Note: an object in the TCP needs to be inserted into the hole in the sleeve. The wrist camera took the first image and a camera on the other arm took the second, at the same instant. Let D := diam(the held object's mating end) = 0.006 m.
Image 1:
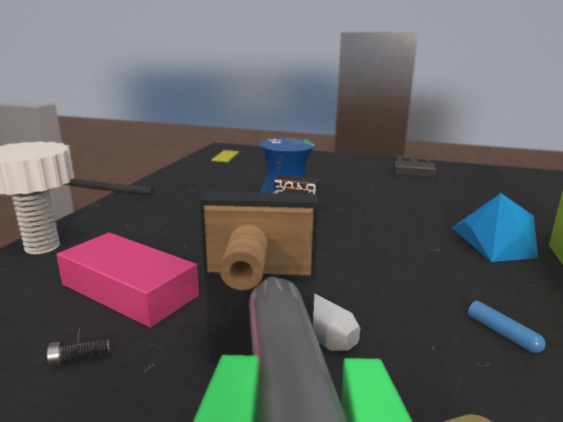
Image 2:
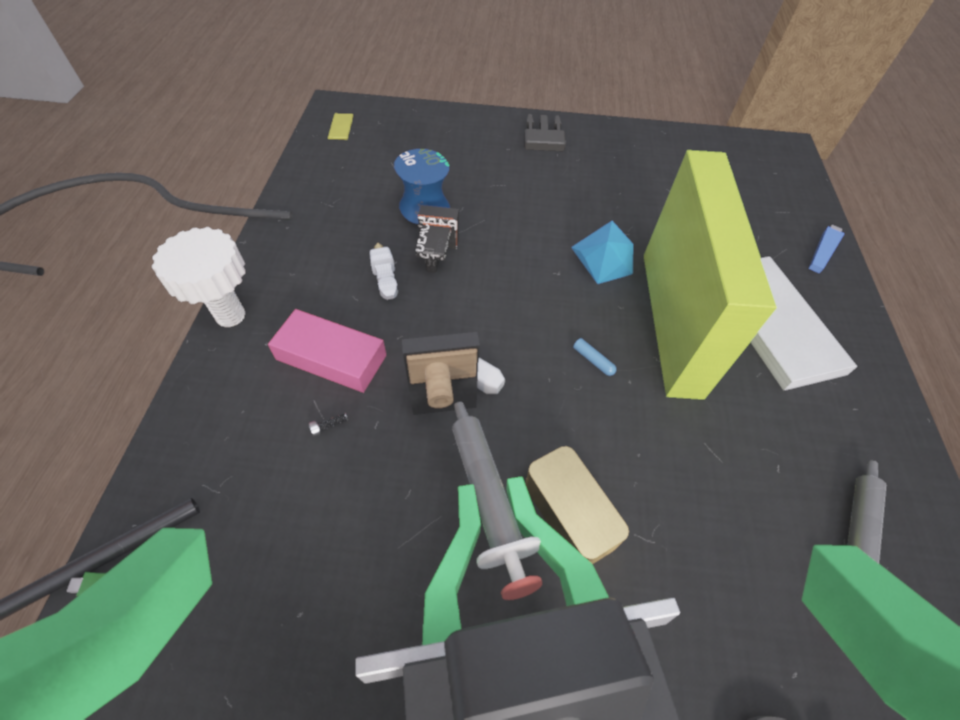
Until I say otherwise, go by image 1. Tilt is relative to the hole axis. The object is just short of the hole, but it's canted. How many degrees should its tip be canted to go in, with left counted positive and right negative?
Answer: -6°

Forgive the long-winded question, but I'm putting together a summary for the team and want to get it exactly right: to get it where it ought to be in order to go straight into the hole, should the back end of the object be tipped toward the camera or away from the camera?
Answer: Away

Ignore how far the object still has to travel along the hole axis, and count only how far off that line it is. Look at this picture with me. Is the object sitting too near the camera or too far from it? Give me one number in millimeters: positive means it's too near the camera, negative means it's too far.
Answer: -1.6 mm

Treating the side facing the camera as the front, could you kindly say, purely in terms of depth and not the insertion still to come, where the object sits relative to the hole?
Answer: Behind it

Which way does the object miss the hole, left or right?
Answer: right

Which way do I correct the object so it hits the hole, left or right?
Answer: left
